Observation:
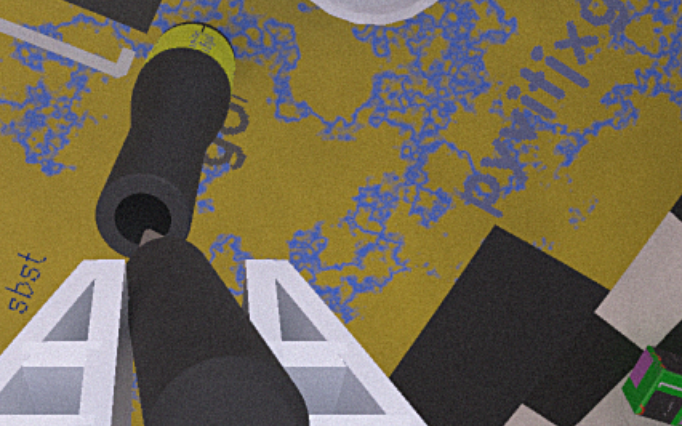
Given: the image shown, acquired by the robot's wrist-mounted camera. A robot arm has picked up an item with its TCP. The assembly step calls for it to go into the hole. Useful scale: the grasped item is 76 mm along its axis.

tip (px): (148, 234)
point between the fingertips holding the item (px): (185, 306)
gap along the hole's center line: 6.3 mm
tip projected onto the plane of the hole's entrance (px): (154, 216)
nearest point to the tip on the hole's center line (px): (136, 237)
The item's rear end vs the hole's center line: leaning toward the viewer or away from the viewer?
toward
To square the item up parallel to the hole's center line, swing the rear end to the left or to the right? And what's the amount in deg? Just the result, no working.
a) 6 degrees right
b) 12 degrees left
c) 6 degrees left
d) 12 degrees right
c
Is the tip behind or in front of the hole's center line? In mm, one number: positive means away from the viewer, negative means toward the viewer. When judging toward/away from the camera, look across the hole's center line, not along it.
-1.0
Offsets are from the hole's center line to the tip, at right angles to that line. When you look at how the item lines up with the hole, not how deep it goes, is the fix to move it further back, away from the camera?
Yes
